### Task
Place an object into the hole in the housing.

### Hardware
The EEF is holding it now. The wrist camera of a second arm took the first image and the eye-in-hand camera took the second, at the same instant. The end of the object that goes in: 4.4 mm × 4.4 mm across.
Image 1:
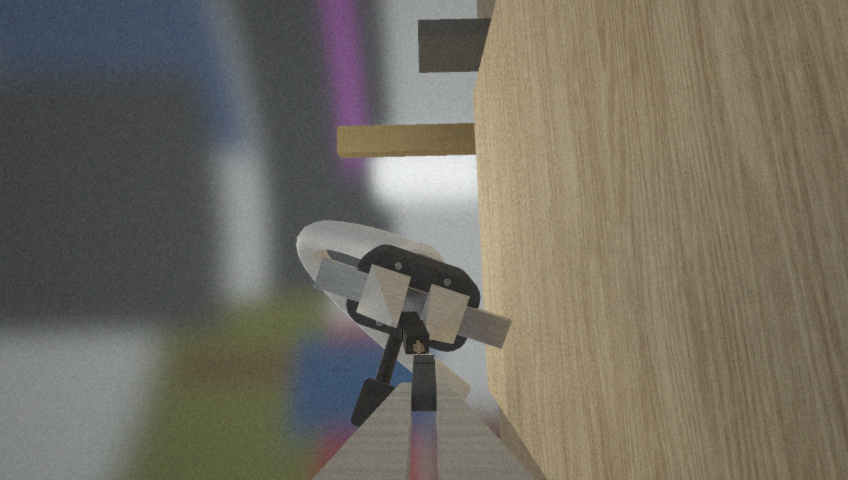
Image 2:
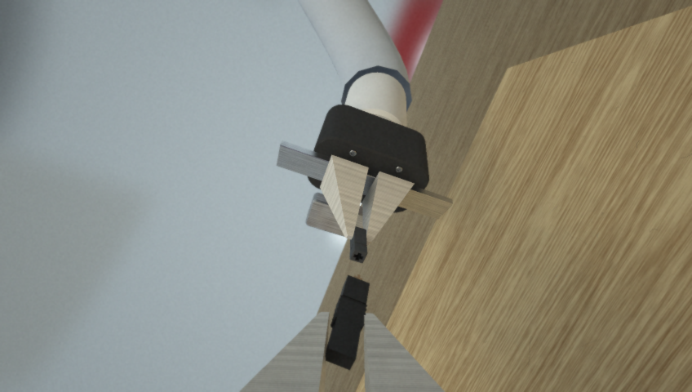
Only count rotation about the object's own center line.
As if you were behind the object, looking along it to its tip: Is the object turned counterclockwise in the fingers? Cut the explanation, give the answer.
No

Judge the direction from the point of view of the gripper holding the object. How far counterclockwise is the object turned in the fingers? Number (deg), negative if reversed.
-17
